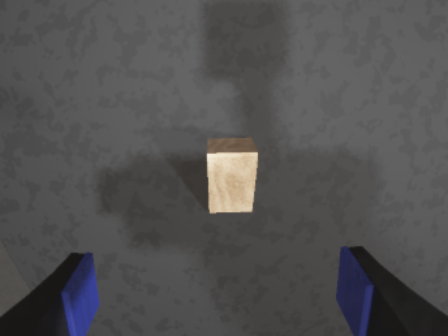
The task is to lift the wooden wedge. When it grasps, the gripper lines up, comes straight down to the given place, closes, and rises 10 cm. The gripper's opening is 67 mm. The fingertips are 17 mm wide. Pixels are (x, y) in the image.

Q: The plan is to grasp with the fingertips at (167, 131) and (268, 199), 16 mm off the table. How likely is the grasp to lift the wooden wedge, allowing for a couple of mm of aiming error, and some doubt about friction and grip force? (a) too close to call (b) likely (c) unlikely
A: a
